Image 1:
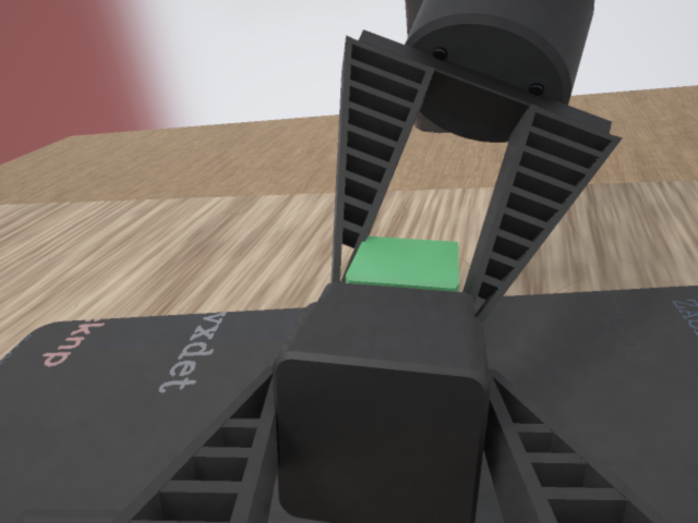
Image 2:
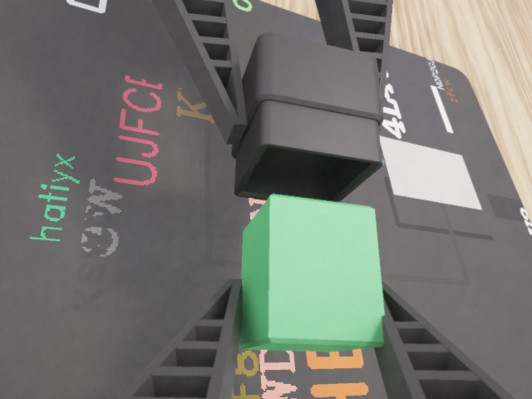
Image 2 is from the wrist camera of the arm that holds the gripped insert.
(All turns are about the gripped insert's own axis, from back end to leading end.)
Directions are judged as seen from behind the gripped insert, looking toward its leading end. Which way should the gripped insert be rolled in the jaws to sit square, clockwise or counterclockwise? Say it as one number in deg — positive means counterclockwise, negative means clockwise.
19

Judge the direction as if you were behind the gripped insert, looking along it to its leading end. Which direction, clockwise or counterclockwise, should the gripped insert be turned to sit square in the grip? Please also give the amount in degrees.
counterclockwise, 19°

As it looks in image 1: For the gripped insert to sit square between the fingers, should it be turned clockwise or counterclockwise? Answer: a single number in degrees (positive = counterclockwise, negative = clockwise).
-19

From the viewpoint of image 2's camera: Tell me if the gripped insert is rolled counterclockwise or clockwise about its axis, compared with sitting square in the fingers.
clockwise
